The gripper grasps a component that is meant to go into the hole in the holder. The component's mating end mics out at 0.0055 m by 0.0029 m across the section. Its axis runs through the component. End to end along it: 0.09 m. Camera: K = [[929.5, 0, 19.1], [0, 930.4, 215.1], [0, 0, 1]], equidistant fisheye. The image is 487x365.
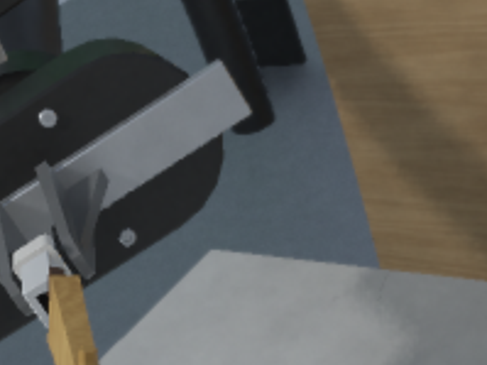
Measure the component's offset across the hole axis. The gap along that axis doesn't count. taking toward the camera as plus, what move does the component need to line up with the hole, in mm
-9 mm
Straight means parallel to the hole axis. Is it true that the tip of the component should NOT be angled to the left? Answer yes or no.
yes
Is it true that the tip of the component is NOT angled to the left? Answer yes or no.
no
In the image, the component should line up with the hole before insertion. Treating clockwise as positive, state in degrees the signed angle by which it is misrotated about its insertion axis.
+35°
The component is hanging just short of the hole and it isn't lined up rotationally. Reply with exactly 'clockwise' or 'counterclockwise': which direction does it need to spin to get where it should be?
counterclockwise
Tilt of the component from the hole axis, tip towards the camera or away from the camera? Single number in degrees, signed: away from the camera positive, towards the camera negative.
-1
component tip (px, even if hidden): x=55, y=277
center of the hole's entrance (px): x=50, y=303
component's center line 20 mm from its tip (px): x=66, y=318
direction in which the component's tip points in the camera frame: [-0.06, -0.29, 0.95]
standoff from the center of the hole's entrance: 11 mm
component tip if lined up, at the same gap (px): x=53, y=323
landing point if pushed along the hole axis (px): x=51, y=259
